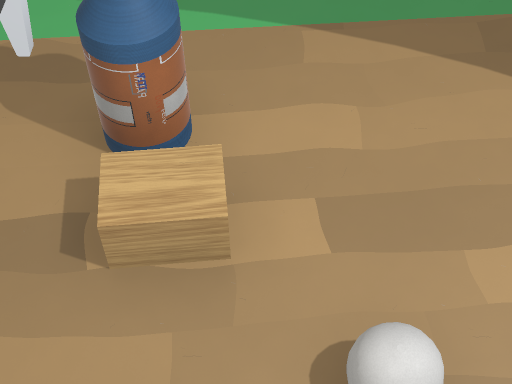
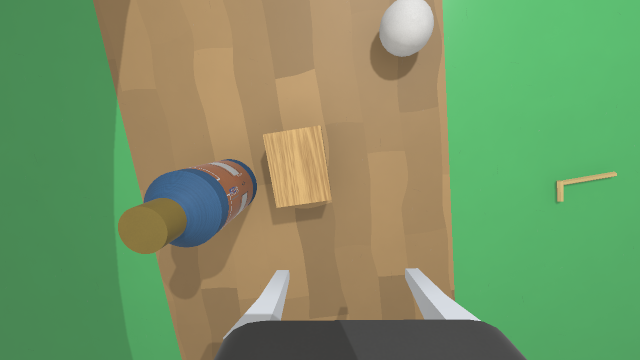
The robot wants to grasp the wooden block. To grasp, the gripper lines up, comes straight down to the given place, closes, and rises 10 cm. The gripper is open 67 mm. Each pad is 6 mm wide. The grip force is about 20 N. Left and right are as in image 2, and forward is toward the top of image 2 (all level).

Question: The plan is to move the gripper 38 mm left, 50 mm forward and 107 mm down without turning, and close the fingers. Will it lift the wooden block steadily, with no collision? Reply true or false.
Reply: true
